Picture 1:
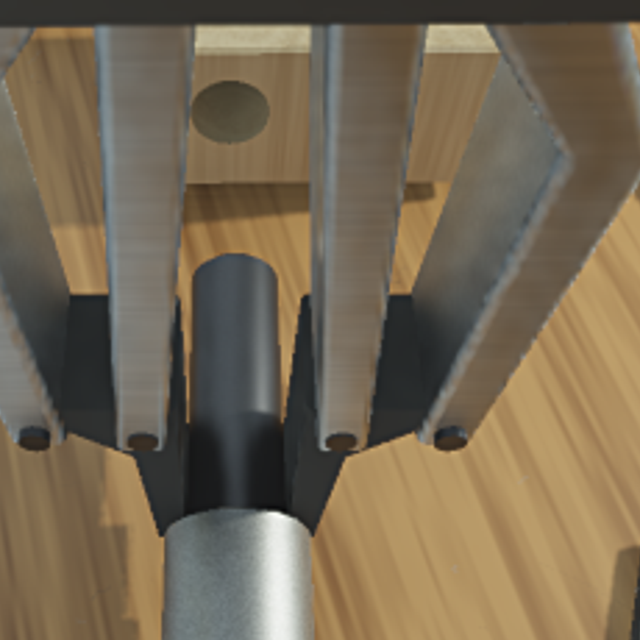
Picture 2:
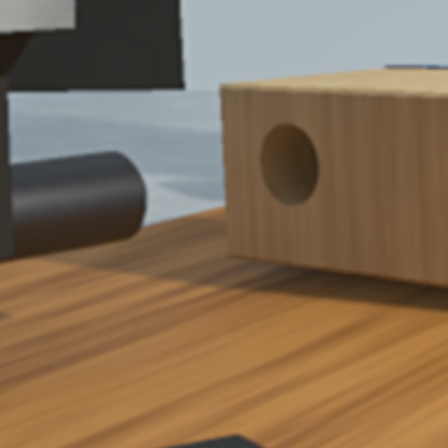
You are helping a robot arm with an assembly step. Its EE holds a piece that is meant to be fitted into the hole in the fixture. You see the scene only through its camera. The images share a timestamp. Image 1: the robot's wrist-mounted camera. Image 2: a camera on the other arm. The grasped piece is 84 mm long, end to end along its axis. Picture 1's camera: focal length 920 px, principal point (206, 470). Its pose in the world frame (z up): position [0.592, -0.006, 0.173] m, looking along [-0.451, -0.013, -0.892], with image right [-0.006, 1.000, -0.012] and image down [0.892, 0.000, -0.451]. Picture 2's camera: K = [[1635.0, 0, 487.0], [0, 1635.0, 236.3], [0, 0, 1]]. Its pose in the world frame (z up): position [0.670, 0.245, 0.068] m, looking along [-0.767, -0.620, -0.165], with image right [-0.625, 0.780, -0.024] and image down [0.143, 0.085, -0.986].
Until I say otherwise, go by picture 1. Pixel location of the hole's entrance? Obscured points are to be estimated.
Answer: (229, 113)
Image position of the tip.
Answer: (234, 274)
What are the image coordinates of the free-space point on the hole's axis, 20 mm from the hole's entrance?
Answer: (230, 180)
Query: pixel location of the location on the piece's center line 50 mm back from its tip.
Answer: (236, 499)
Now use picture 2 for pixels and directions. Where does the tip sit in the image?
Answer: (124, 194)
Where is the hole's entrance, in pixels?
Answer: (289, 164)
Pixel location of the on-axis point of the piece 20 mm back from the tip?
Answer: (37, 208)
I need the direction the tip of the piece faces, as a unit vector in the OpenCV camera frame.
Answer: [0.63, -0.14, 0.77]
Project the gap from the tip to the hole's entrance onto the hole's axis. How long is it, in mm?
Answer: 44 mm
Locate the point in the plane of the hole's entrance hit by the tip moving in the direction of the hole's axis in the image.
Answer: (291, 168)
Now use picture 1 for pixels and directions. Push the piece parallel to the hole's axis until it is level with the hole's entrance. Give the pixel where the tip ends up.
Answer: (233, 116)
